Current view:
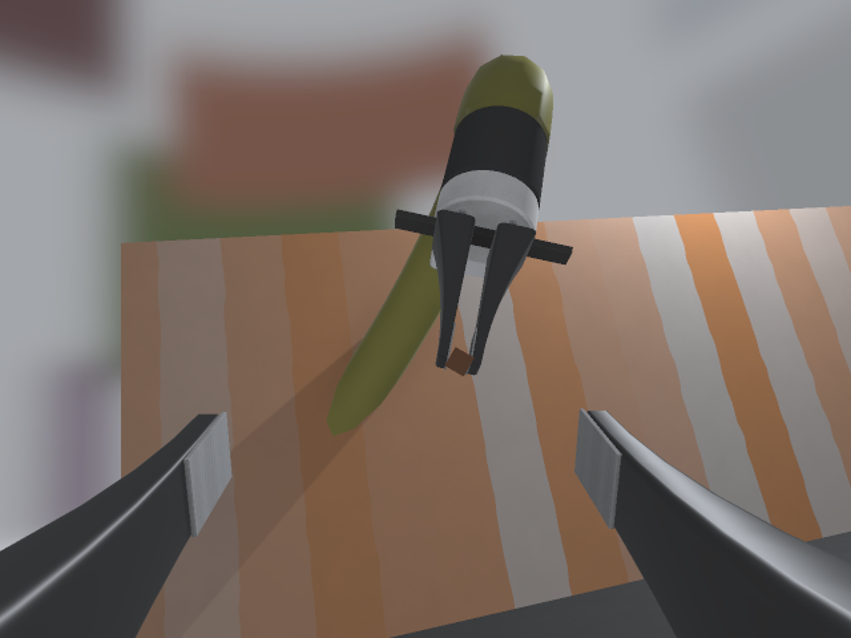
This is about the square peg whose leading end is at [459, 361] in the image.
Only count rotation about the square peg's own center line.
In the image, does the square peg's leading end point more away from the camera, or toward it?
Toward
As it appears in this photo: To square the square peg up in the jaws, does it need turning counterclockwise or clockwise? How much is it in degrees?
Counterclockwise, 18 degrees
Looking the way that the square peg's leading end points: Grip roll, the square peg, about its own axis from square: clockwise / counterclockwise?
Counterclockwise
